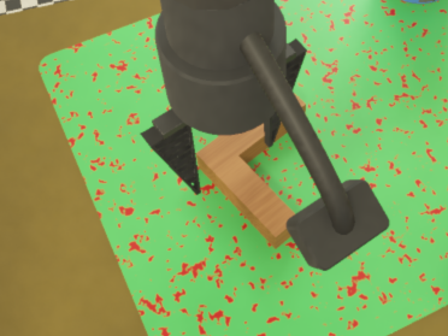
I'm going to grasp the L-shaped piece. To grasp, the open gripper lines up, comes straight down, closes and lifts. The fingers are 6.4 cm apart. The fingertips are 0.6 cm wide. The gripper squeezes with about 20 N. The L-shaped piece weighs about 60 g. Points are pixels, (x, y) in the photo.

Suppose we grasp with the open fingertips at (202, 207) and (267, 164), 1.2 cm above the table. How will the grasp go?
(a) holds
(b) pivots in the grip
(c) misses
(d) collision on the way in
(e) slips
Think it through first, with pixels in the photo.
Way in: clear.
The fingers overlap it by 1.2 cm from their tips.
Width at the pads: 2.4 cm
Once gripped, the pads press on it head-on.
Weight: about 60 g
Center of mass: (254, 163), 2.2 cm horizontally from the middle of where it's gripped
The pads can hold that.
Answer: a
